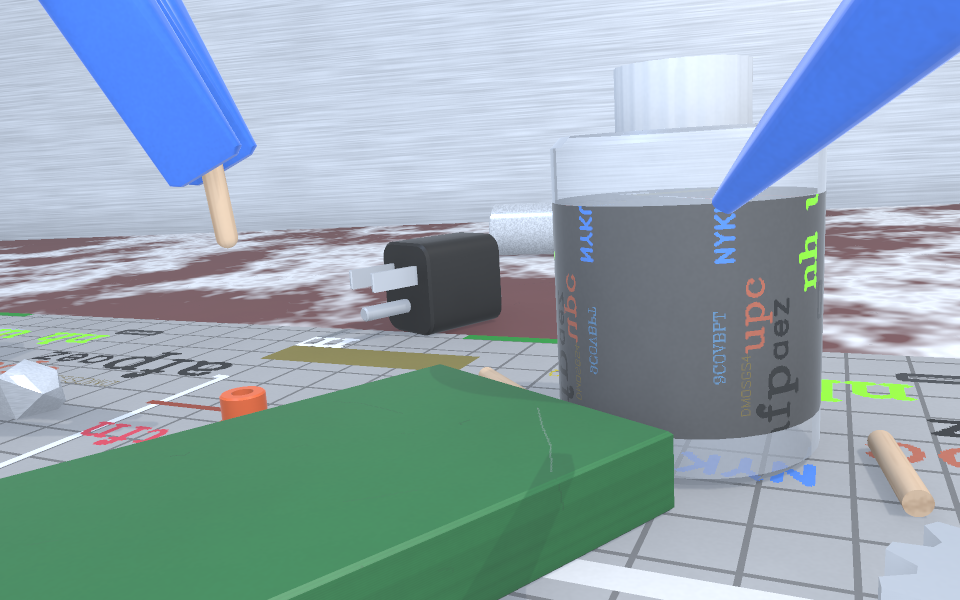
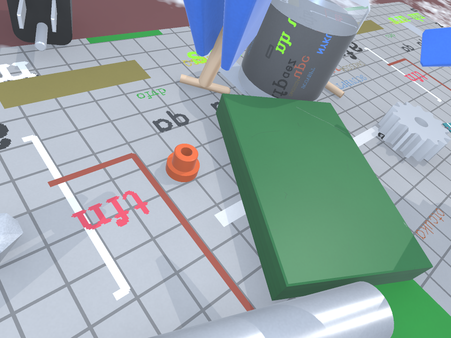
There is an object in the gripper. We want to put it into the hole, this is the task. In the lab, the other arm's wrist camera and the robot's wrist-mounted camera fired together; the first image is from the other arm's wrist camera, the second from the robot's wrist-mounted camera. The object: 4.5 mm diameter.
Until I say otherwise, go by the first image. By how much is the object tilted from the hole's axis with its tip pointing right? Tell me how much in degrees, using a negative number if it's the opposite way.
5
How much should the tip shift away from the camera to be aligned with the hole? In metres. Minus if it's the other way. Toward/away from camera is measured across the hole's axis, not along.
0.000
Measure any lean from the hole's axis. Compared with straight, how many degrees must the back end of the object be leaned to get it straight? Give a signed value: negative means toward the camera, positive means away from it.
+8°
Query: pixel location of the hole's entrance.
(242, 392)
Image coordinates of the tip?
(229, 247)
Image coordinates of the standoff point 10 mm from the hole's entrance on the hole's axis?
(237, 347)
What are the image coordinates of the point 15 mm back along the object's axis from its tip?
(213, 177)
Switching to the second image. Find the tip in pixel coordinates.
(203, 85)
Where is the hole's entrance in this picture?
(186, 151)
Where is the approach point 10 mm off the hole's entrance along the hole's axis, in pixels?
(191, 133)
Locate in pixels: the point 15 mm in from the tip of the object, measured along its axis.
(220, 49)
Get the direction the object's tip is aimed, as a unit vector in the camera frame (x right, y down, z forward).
[-0.39, 0.52, 0.75]
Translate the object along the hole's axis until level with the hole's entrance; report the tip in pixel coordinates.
(185, 149)
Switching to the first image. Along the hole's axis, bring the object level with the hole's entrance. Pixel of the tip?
(246, 391)
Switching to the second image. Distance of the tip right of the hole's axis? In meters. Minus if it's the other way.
0.000
